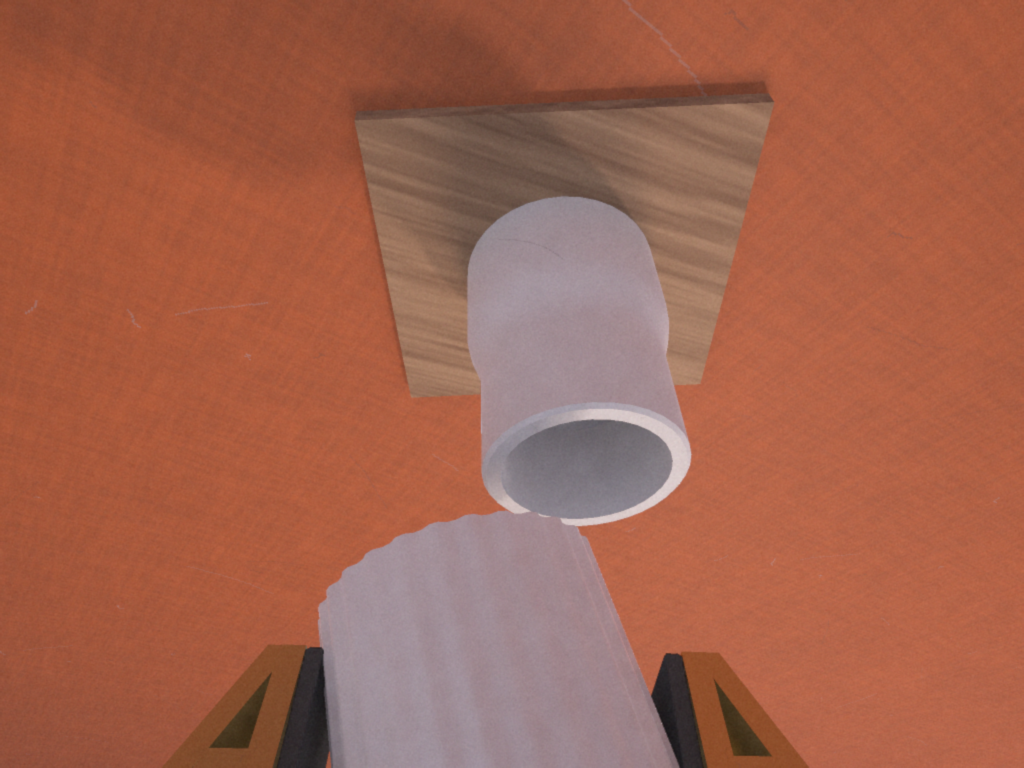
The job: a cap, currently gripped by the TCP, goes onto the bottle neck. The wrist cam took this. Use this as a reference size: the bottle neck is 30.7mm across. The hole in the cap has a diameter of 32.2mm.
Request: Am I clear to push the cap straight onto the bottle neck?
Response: No. Tilt the cap's back end 13 degrees left, pivoting on its leading end. Move the cap 18.4 mm right and 1.3 mm closer to the camera. Then push it straight on.
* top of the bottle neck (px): (586, 473)
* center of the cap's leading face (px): (460, 593)
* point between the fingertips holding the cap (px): (494, 677)
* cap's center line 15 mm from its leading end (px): (488, 708)
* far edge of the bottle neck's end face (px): (583, 525)
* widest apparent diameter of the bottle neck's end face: 201 px
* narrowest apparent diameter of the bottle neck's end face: 115 px
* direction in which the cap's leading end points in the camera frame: [-0.27, -0.70, 0.66]
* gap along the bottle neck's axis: 16.8 mm
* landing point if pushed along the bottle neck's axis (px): (461, 486)
